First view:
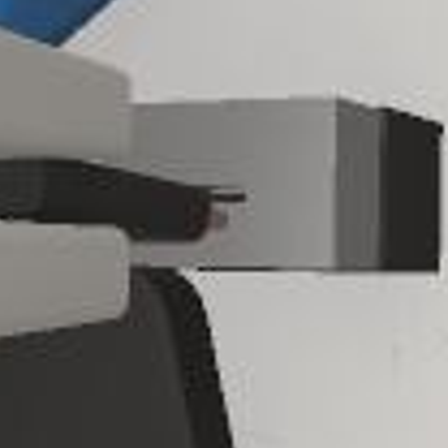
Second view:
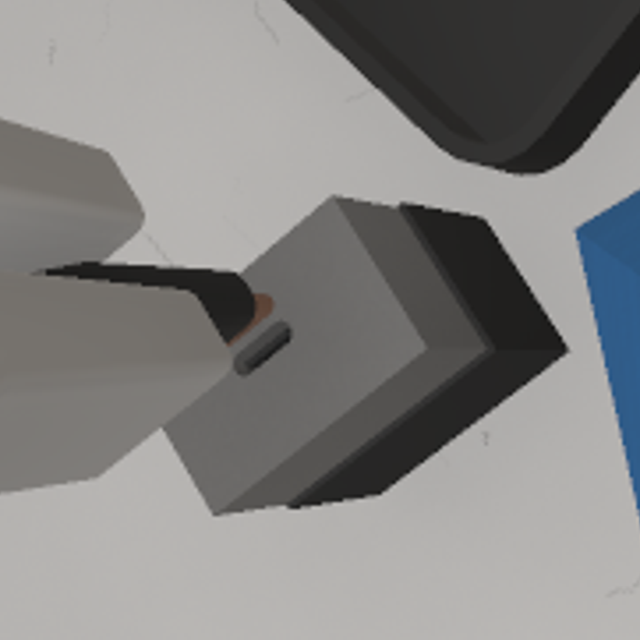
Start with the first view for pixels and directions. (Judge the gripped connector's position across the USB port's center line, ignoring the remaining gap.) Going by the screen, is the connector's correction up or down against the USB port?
The correction is up on the screen.
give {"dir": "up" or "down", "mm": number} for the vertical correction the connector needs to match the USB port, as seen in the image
{"dir": "up", "mm": 3.1}
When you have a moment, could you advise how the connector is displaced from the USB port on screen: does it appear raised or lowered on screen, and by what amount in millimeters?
Lowered, 3.1 mm
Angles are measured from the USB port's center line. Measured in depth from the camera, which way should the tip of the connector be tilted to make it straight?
Away from the camera
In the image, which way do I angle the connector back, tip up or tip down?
Tip up
